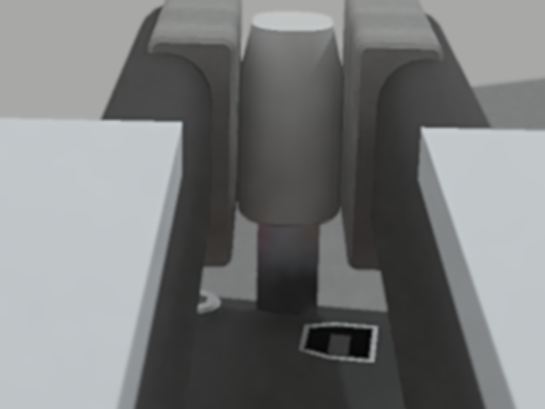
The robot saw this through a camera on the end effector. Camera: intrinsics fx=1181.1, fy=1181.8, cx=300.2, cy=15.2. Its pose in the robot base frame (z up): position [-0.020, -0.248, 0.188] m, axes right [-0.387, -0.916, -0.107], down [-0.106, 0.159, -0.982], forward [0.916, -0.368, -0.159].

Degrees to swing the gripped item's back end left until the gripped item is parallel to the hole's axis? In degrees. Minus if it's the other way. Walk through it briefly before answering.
Leading end at [286, 301]
30 mm back along its center line: [291, 59]
If it were straight, that would be at [296, 58]
The difference has a component of 4.4 px left
At about 8.58 px/mm, that's 4.4 / 8.58 = 0.5 mm
Its back end leans asin(0.5 / 30) = 1° that way, so its leading end points right
So: -1

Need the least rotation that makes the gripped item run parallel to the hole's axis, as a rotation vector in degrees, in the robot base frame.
[1, 0, 0]

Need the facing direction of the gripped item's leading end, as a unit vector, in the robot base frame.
[0.08, 0.11, -0.99]

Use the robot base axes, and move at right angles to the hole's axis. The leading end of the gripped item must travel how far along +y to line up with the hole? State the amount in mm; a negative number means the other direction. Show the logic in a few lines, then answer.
Move right ≈ 6.5 mm, along [-0.41, -0.90, -0.15]
Move to the far side ≈ -5.2 mm, along [0.91, -0.42, 0.01]
y: 6.5 × -0.9 + -5.2 × -0.42 = -3.7 mm
So: -3.7

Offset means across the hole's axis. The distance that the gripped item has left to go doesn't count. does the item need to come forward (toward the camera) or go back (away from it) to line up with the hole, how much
forward, 5.2 mm

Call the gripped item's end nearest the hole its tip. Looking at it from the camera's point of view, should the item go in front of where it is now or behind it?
front

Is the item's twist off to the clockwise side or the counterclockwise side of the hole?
counterclockwise

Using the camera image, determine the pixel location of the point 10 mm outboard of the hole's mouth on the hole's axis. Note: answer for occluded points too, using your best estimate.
[342, 260]

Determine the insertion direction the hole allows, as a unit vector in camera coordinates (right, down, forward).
[-0.04, 0.98, 0.18]

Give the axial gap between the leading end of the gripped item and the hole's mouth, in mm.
2.3

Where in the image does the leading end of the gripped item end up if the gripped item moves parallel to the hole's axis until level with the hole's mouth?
[285, 319]

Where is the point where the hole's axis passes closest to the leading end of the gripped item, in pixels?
[339, 322]
